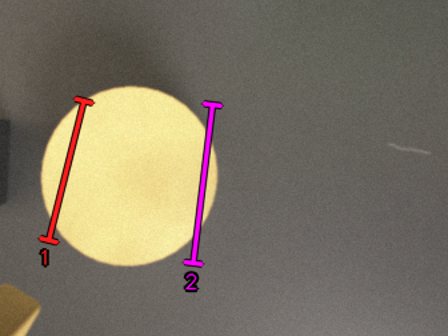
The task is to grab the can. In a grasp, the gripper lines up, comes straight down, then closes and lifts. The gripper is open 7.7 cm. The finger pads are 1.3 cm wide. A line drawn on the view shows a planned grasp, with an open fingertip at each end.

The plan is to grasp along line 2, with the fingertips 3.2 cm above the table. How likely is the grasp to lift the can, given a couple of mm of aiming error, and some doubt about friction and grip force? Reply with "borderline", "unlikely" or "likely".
unlikely
